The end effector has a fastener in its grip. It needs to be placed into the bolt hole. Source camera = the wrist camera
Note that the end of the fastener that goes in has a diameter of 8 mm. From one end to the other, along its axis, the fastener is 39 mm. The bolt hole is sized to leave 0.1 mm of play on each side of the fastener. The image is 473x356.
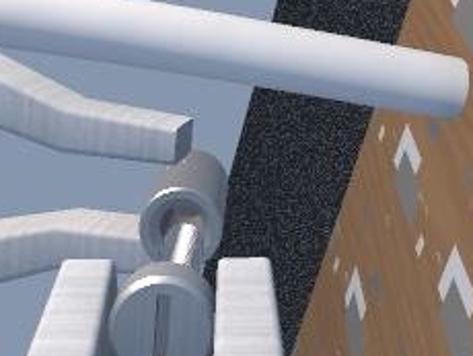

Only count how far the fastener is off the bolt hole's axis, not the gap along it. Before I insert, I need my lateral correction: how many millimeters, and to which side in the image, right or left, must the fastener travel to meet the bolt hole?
1.4 mm, left
